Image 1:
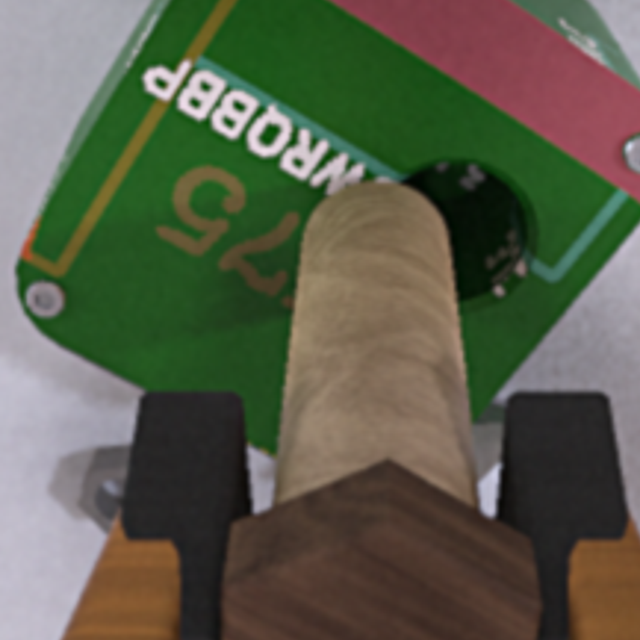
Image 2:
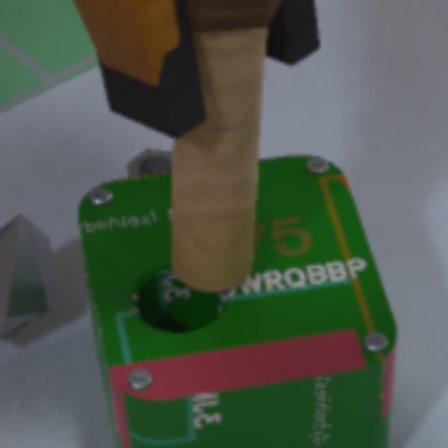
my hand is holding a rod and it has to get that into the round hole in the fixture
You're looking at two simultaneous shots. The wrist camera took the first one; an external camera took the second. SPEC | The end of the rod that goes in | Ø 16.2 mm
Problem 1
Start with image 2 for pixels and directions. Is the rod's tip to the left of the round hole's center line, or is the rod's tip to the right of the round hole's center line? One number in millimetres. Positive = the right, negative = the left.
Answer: 7
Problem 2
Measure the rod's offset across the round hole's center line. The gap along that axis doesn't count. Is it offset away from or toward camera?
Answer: Away
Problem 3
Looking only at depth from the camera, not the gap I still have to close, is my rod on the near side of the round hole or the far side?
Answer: It's on the far side.
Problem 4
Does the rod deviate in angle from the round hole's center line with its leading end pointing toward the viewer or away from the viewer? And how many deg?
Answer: 1° away
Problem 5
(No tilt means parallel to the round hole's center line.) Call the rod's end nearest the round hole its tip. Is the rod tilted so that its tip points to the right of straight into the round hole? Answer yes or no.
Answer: no
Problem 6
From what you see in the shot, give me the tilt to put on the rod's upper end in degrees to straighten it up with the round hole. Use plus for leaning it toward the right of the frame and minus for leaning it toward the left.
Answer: -3°
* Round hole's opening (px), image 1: [451, 238]
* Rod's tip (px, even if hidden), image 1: [375, 242]
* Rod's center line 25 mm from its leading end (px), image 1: [375, 340]
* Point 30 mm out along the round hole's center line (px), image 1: [476, 374]
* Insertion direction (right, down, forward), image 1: [-0.03, -0.59, 0.81]
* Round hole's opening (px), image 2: [179, 296]
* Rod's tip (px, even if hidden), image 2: [211, 269]
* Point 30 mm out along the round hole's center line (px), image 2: [170, 182]
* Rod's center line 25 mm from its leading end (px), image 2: [215, 175]
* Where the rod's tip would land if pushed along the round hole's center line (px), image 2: [212, 276]
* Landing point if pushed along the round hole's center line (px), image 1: [375, 234]
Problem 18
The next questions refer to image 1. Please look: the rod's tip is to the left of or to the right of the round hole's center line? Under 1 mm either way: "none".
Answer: Left
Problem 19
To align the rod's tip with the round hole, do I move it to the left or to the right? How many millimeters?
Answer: 9 mm right
